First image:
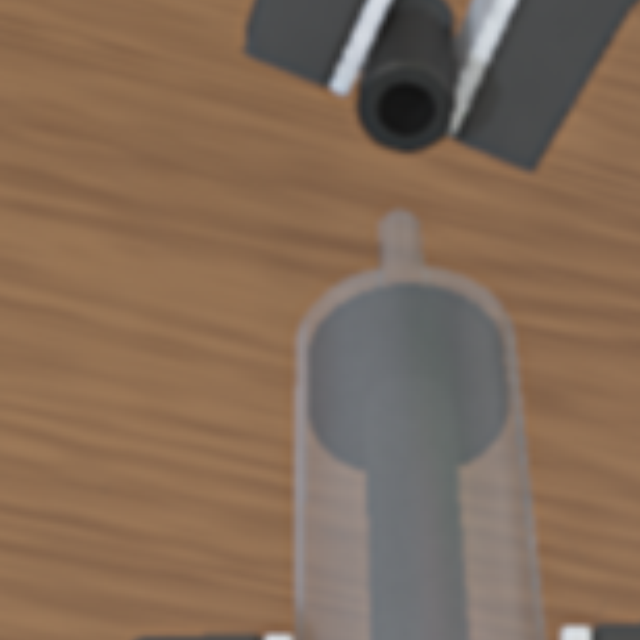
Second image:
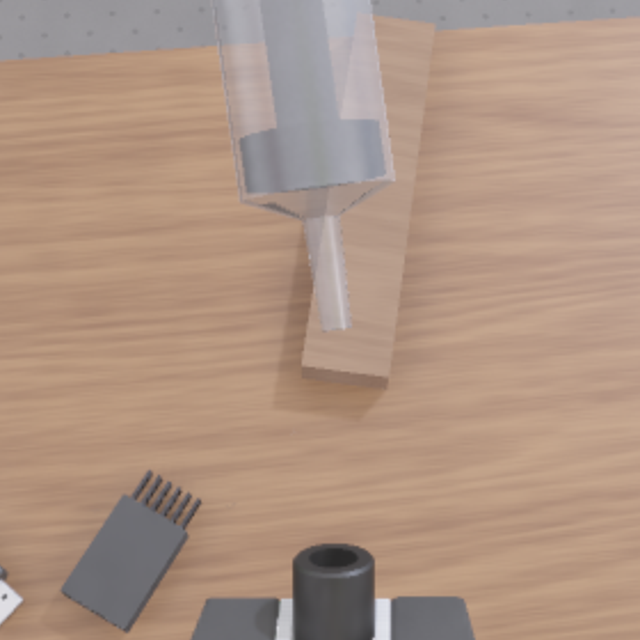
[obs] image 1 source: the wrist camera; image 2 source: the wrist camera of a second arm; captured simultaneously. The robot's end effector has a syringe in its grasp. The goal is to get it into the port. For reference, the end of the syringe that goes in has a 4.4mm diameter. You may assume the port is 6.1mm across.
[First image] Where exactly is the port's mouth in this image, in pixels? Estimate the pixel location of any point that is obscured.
(406, 109)
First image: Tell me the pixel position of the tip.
(399, 225)
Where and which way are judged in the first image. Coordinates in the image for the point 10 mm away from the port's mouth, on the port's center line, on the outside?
(404, 151)
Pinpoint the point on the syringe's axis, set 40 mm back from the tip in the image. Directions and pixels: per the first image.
(416, 565)
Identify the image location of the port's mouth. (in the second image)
(333, 557)
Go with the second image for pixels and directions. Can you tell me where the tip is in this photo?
(336, 329)
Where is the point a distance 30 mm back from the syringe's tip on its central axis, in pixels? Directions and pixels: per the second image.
(300, 72)
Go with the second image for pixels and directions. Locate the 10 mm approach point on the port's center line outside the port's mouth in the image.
(332, 479)
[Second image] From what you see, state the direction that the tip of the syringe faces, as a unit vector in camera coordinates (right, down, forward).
[0.14, 0.99, 0.02]
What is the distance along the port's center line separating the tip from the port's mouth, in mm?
28.9 mm
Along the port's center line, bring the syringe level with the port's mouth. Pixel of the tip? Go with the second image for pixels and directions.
(338, 562)
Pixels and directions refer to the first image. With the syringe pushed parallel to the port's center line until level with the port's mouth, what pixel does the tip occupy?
(405, 95)
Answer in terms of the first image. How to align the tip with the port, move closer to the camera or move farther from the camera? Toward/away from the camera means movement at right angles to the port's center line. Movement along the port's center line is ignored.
Farther
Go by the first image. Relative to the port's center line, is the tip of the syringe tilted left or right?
Left
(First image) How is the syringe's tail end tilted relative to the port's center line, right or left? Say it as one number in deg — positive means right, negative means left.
3
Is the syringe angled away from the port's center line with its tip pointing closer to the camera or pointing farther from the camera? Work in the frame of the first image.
Closer
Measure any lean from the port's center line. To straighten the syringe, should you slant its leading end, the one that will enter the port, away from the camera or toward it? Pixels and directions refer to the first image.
away
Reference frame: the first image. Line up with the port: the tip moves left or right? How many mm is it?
Right, 0.1 mm
